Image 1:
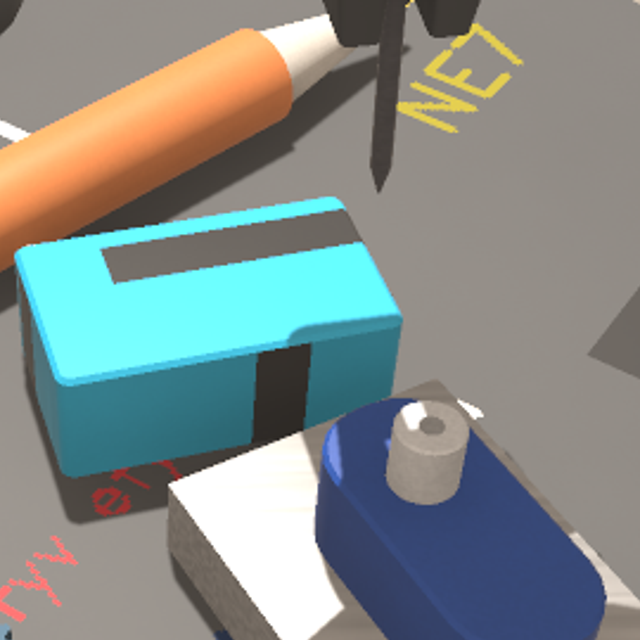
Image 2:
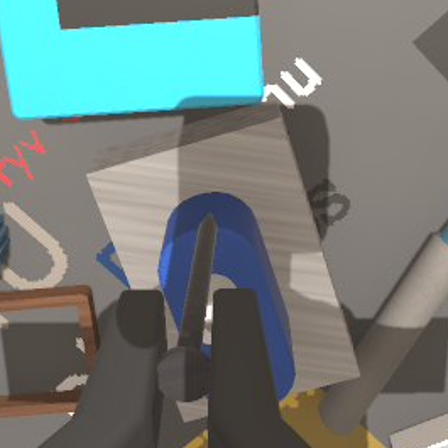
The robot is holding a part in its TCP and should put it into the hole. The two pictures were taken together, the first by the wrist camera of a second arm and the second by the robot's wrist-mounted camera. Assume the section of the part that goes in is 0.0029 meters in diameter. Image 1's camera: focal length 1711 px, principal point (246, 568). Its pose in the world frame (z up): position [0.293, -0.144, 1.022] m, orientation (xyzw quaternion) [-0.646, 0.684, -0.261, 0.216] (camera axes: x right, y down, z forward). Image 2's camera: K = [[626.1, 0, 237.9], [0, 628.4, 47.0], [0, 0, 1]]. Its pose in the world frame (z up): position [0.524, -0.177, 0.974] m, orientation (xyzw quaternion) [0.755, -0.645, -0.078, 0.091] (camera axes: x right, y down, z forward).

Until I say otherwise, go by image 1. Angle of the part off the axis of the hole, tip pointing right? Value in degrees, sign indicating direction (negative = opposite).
2

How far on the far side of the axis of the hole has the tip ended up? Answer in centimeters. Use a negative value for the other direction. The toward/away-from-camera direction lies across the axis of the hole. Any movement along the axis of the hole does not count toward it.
2.88

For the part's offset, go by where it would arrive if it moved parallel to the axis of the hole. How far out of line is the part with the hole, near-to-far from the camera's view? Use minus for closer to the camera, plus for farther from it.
+28.8 mm

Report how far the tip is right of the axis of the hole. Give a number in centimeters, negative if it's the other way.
-1.12

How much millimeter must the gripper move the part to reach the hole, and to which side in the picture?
11.2 mm to the right

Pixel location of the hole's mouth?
(431, 425)

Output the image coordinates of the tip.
(378, 192)

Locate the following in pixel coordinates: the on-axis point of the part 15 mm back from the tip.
(386, 95)

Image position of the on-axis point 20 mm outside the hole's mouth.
(453, 306)

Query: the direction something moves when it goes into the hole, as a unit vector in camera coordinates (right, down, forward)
[-0.04, 0.64, 0.77]

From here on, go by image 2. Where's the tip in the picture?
(210, 214)

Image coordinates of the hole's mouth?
(212, 325)

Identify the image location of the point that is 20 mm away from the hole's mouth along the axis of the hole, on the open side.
(208, 406)

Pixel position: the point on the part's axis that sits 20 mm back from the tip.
(198, 288)

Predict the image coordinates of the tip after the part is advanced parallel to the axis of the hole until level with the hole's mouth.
(213, 179)

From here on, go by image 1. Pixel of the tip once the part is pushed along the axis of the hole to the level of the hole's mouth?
(369, 267)

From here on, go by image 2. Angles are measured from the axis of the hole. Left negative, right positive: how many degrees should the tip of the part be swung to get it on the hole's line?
-2°

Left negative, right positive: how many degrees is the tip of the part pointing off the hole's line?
2°
